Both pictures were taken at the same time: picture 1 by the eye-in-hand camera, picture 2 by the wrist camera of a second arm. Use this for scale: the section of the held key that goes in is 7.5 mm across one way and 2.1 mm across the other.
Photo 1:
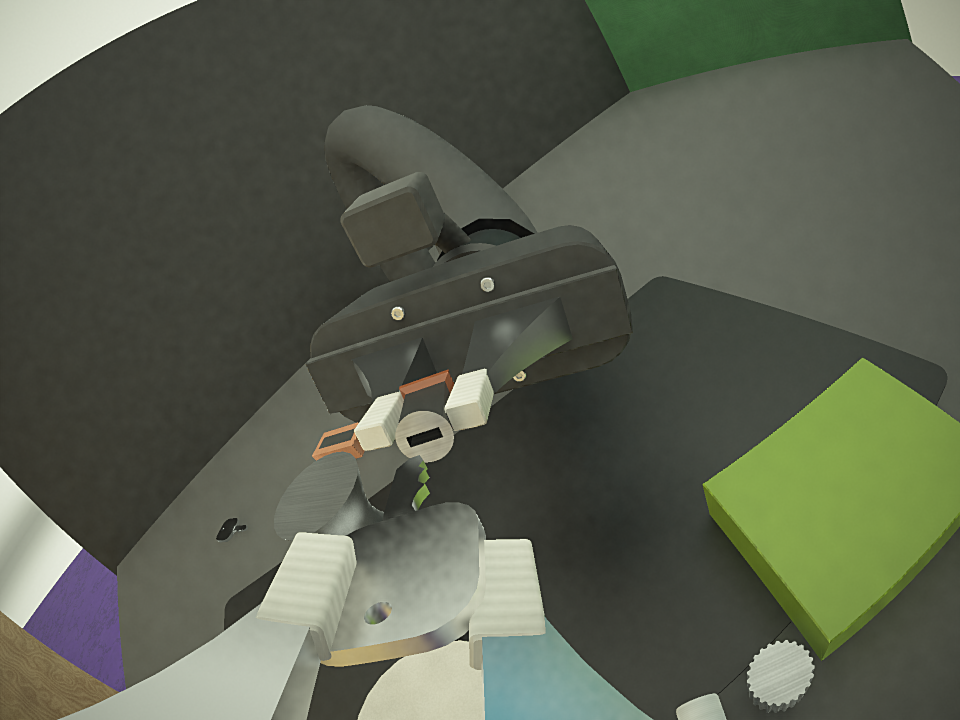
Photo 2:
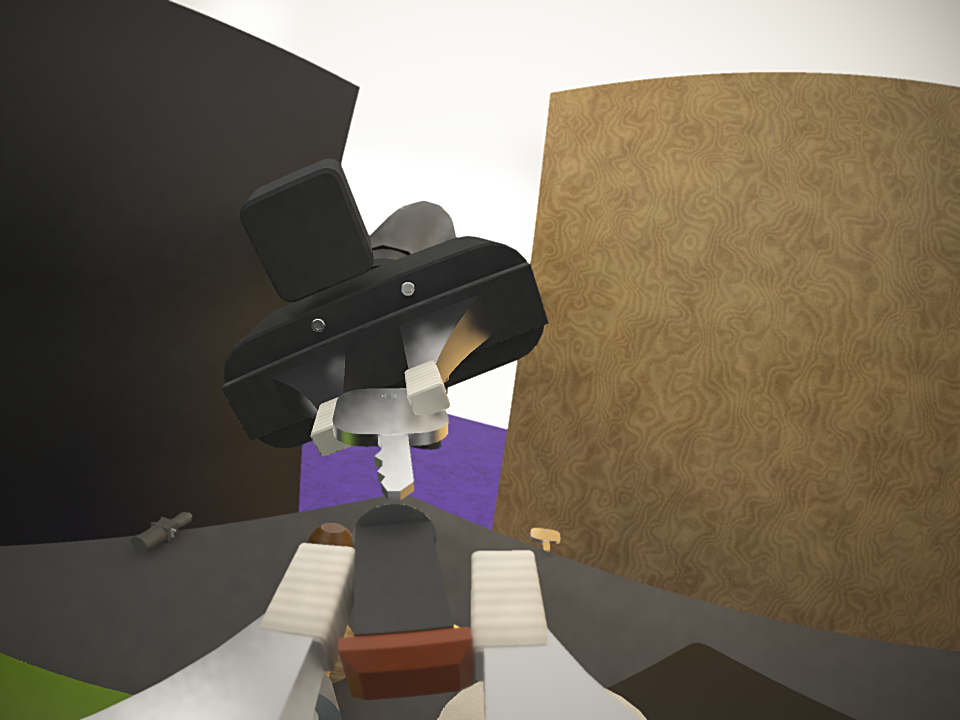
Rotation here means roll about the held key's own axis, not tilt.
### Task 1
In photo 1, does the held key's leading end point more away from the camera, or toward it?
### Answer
Away

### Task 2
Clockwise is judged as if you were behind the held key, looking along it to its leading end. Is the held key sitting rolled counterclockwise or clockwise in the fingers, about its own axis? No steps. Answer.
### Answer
Counterclockwise

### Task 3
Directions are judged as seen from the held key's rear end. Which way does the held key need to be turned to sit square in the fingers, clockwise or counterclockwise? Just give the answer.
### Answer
Clockwise

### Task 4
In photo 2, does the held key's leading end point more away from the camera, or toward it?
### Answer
Toward

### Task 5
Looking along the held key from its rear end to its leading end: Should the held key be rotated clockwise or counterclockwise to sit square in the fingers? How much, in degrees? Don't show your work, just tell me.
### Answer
22° clockwise
